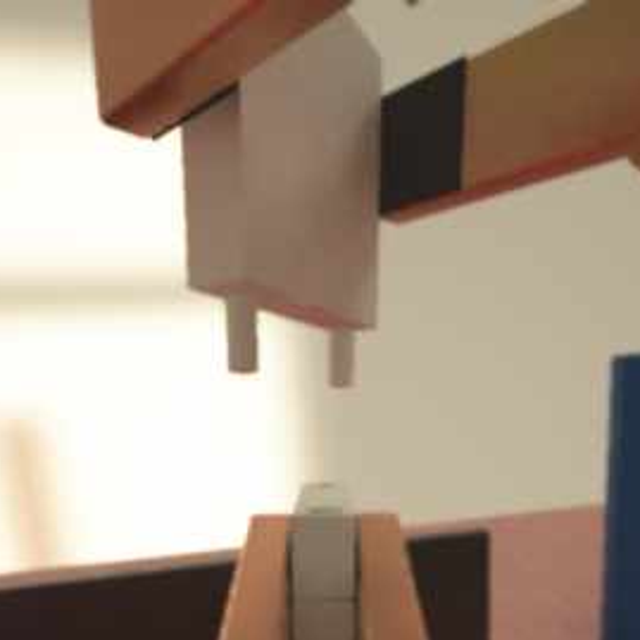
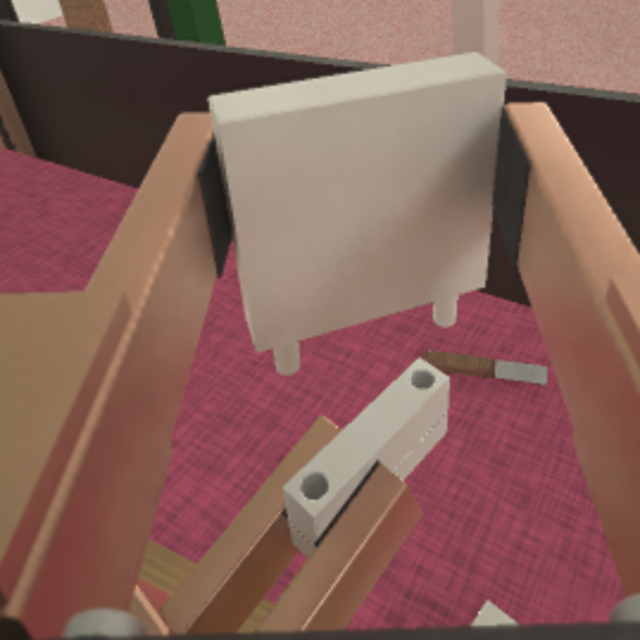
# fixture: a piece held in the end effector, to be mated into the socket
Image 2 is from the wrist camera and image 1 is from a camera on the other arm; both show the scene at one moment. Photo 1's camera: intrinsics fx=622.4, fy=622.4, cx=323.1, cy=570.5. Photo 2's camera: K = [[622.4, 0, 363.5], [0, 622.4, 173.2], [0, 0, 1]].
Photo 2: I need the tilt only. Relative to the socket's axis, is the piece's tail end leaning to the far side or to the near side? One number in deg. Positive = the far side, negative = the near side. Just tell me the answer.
1

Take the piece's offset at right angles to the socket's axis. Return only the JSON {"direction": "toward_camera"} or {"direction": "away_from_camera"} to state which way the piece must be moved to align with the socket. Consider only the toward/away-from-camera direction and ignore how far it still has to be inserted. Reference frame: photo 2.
{"direction": "toward_camera"}

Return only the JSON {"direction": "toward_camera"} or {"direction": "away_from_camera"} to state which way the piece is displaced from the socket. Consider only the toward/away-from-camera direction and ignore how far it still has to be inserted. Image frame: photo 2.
{"direction": "away_from_camera"}
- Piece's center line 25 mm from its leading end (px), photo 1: (297, 247)

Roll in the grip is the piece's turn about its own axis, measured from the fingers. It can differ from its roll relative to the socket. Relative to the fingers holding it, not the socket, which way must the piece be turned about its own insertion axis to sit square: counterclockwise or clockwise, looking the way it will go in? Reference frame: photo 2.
Clockwise

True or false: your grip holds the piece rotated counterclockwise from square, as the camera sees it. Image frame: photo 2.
True
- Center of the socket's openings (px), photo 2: (372, 427)
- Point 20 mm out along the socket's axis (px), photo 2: (370, 374)
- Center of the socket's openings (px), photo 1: (323, 495)
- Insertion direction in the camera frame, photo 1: [0.00, 0.97, 0.24]
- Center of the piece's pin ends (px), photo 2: (369, 342)
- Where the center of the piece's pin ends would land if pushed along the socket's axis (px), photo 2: (371, 403)

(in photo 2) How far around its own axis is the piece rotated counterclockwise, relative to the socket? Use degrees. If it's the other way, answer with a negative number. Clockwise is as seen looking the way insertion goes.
-27

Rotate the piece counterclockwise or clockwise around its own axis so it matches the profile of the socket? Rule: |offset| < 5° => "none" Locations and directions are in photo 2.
Counterclockwise
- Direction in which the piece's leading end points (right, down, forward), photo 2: [0.03, 0.85, 0.52]
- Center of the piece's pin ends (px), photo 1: (299, 381)
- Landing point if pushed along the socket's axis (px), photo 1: (300, 492)
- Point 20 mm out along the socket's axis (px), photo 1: (323, 393)

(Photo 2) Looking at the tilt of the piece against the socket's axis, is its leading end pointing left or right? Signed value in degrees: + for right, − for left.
0

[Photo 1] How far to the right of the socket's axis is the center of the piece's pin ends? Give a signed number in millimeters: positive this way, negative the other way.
-4.9

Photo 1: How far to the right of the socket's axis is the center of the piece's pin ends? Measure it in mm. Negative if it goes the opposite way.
-4.9

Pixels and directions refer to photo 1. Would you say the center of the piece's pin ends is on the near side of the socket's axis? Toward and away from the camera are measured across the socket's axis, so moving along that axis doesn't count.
No
